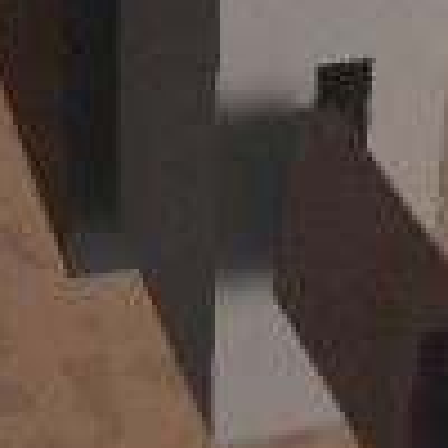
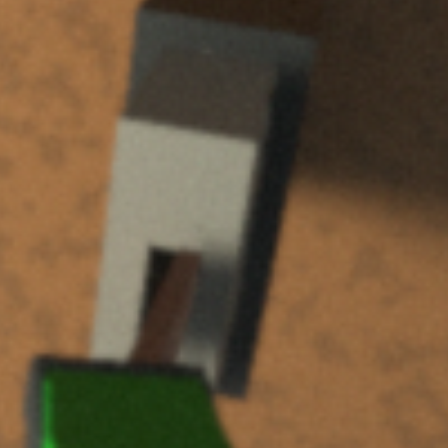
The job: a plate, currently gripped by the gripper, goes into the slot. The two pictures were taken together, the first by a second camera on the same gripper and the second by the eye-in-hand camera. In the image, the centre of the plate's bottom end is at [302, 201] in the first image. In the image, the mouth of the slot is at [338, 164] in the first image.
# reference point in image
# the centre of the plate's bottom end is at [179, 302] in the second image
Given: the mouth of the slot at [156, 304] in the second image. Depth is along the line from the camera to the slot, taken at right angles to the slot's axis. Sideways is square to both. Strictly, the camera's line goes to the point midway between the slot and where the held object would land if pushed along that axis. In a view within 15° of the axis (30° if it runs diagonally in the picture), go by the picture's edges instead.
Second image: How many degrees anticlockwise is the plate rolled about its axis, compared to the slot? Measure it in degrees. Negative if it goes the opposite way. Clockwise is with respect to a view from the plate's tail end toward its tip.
-4
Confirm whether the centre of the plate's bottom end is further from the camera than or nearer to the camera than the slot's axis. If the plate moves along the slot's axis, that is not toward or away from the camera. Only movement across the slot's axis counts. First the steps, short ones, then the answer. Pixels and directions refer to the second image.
The second image: tip at [179, 302], slot at [156, 304]
The first image: tip at [302, 201], slot at [338, 164]
Let g be the gap along the axis, d the offset away from the second image's camera, and s the offset to the right in the second image
s ≈ 3.2 mm
In the second image it looks -1.5 mm out along the axis: 0.54 g + 0.84 d - 0.02 s = -1.5
In the first image it looks 1.1 mm out along the axis: 0.62 g - 0.61 d - 0.49 s = 1.1
Solving: g = 1.6 mm, d = -2.7 mm
So: Nearer
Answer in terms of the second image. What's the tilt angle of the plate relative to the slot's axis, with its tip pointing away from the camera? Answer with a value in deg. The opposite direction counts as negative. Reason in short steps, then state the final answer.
If it were straight, the plate would be seen about 32° from end-on
It's seen about 32° from end-on
Its tail end leans 32 - 32 = 0°
So: 0
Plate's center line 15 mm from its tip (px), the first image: [370, 307]
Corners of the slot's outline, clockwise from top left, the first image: [316, 65], [373, 58], [359, 256], [306, 265]
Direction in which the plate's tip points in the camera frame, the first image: [-0.41, -0.40, 0.82]
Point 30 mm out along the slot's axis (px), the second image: [109, 421]
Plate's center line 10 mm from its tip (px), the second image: [164, 337]
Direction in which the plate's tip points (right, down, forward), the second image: [0.32, -0.32, 0.89]
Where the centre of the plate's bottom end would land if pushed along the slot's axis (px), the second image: [181, 297]
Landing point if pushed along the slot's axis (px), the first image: [297, 191]
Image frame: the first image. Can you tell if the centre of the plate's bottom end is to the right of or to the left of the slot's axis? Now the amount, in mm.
4.2 mm left
